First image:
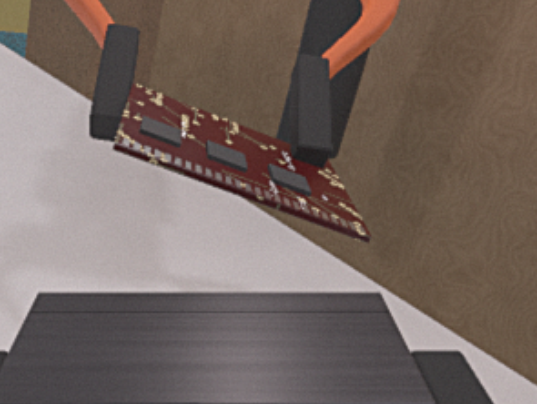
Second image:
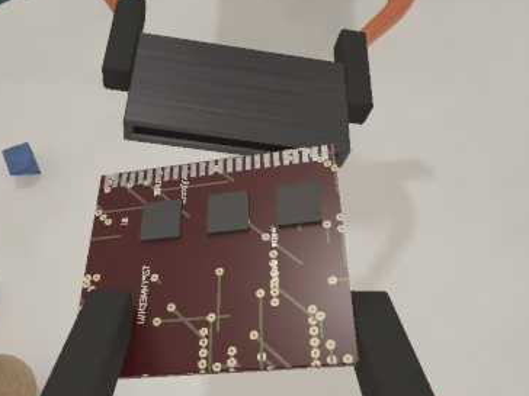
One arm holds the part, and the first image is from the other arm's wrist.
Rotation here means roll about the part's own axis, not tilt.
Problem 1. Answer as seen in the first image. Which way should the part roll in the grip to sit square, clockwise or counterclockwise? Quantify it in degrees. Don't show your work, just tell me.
13 degrees counterclockwise
